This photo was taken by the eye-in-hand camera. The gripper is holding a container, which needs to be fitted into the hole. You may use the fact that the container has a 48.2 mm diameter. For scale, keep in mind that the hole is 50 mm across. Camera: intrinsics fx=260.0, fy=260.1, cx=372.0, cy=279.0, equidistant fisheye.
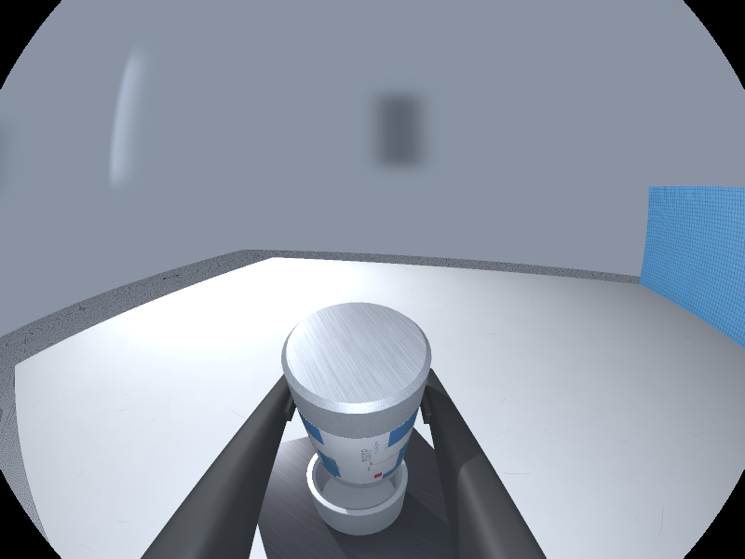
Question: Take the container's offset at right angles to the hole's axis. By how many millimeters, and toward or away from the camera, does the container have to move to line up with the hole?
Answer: 6.3 mm toward the camera.

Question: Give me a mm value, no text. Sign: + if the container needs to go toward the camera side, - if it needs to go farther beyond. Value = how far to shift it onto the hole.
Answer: 6.3

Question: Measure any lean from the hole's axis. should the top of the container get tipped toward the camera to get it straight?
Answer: no

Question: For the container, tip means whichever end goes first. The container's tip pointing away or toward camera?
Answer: away

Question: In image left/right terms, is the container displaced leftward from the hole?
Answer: No

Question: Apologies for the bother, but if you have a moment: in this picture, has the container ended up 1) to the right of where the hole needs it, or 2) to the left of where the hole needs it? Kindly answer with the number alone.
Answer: 1

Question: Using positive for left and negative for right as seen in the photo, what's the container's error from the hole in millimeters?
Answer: -3.4 mm
